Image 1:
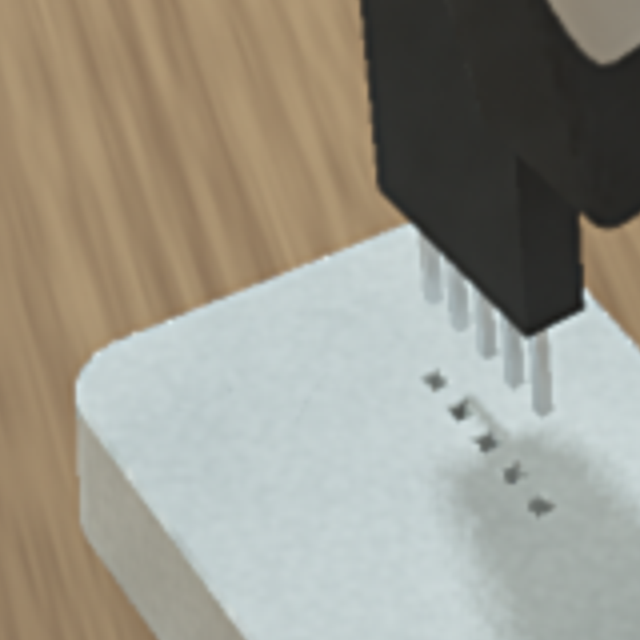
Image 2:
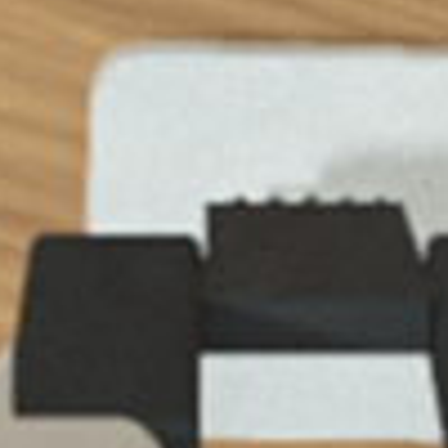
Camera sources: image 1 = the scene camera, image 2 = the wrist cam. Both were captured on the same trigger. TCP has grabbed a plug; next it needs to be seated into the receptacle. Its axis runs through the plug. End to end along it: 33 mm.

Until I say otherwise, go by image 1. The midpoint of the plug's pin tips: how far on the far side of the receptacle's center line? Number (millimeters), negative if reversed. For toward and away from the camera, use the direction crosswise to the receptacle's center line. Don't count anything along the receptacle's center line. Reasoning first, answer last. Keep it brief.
Tip at (487, 354), receptacle at (487, 441)
Gap along the axis ≈ 5.0 mm
Pushed straight in, it lands at (483, 419)
Its miss has a component of 21.4 px further from the camera
Scale that way ≈ 13.96 px/mm
Offset = 21.4 / 13.96 = 1.5 mm
So: 1.5

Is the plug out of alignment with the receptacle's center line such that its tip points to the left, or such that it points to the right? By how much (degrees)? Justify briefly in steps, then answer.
Tip at (487, 354)
10 mm back along its center line: (476, 213)
If it were straight, that would be at (495, 215)
The difference has a component of 18.4 px to the left
At about 19.8 px/mm, that's 18.4 / 19.8 = 0.9 mm
Its back end leans asin(0.9 / 10) = 5° that way, so its tip points to the right
So: 5° right
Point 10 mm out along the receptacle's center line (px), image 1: (494, 306)
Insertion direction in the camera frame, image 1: [0.00, 0.77, 0.63]
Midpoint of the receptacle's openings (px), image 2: (311, 202)
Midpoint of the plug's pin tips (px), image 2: (299, 203)
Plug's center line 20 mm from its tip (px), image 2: (310, 271)
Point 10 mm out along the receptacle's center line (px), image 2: (326, 224)
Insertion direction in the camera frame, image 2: [-0.07, 0.00, 1.00]
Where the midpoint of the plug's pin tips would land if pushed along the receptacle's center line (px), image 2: (292, 193)
